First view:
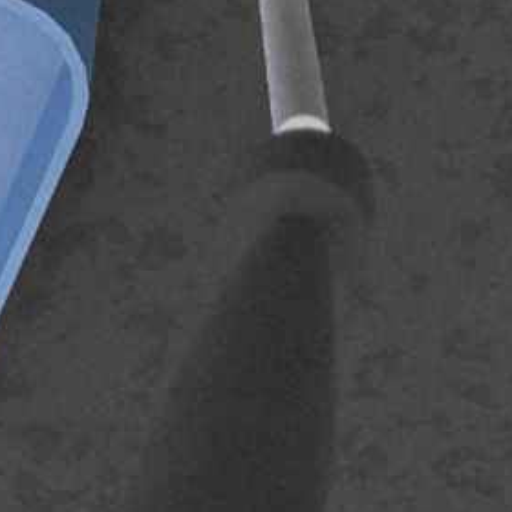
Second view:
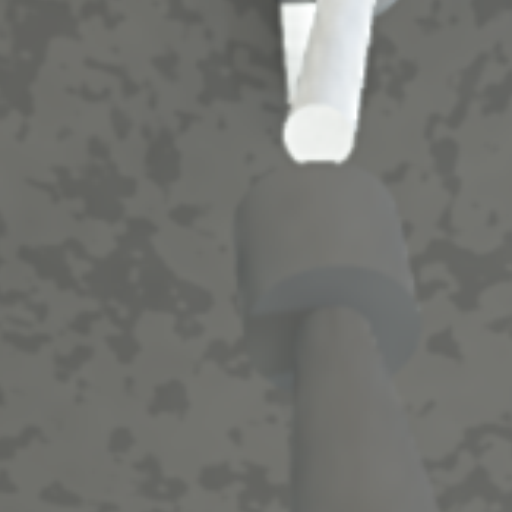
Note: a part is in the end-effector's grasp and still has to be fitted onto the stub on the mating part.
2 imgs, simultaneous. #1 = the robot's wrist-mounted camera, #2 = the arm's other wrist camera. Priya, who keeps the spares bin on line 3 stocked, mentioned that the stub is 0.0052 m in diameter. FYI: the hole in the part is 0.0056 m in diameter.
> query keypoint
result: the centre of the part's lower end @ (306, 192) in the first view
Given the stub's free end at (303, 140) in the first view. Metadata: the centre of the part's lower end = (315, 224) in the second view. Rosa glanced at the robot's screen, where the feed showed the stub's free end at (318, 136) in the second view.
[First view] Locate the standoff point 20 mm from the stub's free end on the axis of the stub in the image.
(321, 269)

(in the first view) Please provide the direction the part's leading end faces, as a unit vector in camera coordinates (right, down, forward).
[0.17, -0.26, 0.95]

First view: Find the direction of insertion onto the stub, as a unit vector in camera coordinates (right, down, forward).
[0.00, -0.47, 0.88]

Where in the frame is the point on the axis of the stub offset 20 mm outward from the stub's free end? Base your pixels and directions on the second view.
(294, 257)

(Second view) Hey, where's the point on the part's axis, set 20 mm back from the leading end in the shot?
(348, 427)

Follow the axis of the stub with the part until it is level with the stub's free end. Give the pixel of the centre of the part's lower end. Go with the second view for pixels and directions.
(327, 158)

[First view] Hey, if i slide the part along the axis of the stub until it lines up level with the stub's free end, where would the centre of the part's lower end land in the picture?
(297, 123)

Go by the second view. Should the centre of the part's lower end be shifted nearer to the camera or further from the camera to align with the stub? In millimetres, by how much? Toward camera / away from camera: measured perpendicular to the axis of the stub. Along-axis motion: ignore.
nearer, 1.6 mm

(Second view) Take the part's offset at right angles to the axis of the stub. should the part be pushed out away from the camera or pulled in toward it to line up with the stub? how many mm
pulled in toward the camera, 1.6 mm

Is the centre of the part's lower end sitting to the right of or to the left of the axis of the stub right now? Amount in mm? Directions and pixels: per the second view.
right, 0.9 mm

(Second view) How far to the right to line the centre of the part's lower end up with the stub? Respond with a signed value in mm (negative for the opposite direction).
-0.9

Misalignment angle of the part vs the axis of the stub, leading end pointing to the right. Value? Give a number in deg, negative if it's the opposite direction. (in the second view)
-12

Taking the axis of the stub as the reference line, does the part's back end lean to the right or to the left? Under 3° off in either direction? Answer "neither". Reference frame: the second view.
right

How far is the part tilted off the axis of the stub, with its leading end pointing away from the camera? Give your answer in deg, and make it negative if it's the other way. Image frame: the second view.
-11

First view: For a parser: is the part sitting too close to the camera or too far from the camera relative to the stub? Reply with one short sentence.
It is too close to the camera.

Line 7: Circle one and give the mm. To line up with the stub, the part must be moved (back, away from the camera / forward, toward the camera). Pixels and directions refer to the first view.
Back, away from the camera, 1.8 mm
